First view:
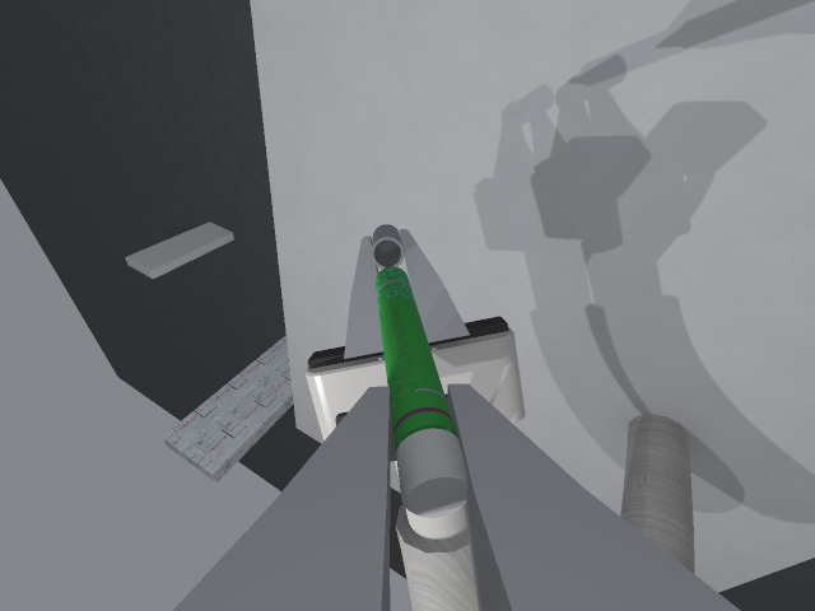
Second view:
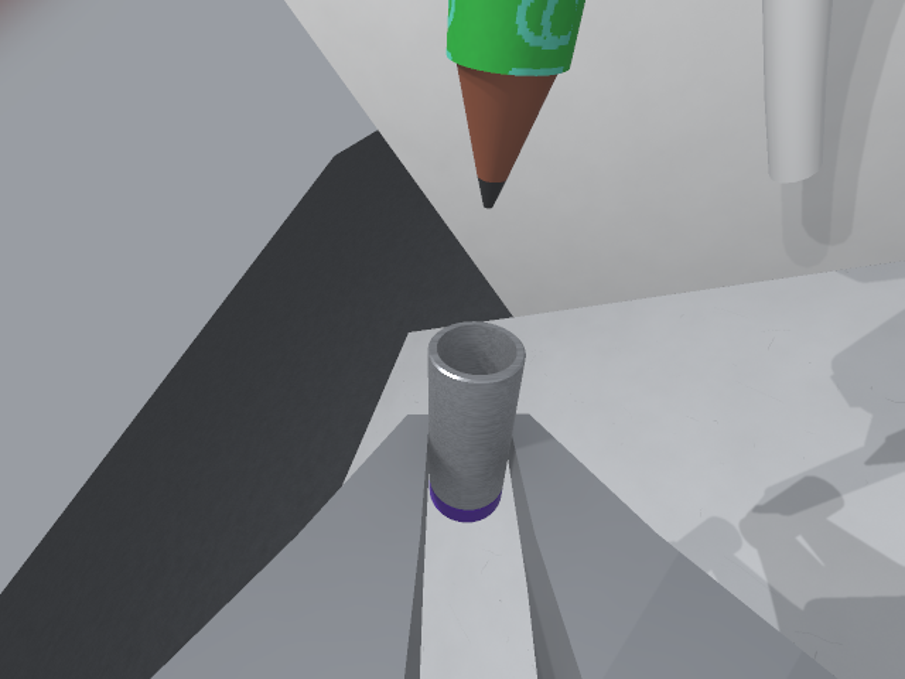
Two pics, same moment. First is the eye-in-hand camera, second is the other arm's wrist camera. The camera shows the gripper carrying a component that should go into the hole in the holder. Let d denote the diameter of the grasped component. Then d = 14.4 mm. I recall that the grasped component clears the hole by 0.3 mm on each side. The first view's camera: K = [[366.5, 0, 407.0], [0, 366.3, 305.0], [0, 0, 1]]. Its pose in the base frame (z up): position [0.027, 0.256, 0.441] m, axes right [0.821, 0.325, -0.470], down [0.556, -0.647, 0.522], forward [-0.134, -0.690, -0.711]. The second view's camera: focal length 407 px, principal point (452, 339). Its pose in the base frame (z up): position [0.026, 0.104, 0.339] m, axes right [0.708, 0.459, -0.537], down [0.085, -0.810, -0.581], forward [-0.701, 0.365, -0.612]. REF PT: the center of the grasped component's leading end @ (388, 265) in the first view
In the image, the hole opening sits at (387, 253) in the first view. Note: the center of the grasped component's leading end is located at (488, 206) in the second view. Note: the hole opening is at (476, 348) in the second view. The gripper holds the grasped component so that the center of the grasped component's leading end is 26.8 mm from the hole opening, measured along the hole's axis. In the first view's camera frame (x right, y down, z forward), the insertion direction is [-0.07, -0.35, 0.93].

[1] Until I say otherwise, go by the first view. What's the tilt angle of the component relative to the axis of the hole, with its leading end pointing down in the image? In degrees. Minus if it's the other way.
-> -8
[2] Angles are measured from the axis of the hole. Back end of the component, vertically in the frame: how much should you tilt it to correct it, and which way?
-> 8°, up
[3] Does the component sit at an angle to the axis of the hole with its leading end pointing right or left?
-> Left
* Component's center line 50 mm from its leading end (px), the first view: (399, 318)
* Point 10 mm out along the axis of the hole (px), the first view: (387, 257)
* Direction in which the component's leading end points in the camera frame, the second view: [-0.06, 0.70, 0.71]
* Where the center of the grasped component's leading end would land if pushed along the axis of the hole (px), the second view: (476, 348)
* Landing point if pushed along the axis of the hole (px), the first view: (387, 253)
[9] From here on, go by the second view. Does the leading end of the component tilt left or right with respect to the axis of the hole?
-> Left
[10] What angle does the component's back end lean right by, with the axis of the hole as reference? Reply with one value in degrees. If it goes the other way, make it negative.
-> 3
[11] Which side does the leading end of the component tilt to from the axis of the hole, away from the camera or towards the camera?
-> Away
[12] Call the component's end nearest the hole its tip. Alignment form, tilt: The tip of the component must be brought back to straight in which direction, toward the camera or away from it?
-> The tip must be brought back 8° toward the camera.
